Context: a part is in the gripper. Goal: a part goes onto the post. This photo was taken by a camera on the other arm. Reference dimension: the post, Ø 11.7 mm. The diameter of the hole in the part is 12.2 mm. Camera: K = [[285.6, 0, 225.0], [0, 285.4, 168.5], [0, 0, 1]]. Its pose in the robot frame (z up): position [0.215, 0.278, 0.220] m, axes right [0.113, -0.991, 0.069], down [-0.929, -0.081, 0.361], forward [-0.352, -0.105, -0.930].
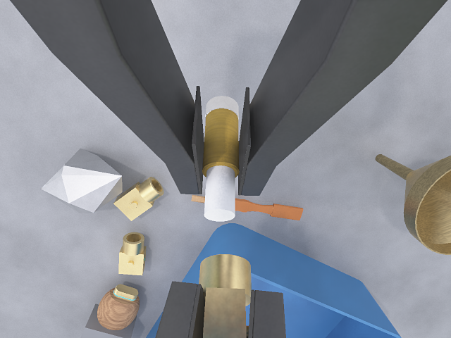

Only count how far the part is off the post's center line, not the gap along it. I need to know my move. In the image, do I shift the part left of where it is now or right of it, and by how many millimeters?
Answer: Left of it, 2.5 mm
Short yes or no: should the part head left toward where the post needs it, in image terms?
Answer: Yes
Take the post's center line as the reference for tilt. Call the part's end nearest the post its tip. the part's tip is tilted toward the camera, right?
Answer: no
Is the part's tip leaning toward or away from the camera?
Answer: It's leaning away from the camera.
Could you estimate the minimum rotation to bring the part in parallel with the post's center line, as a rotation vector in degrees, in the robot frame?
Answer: [2, -11, 1]
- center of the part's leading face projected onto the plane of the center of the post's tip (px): [226, 218]
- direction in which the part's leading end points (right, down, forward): [0.02, -0.73, 0.69]
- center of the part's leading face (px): [225, 265]
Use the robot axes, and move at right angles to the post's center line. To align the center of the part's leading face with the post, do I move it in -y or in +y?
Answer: +y
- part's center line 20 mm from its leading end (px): [224, 328]
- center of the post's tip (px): [219, 215]
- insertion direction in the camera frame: [0.01, -0.84, 0.53]
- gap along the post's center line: 17.7 mm
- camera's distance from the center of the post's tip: 10.9 cm
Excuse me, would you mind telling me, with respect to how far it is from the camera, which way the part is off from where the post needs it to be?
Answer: Too far from the camera
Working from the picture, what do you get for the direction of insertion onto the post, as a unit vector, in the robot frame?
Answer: [0.60, 0.00, -0.80]
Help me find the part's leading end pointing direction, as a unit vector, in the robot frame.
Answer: [0.44, -0.04, -0.90]
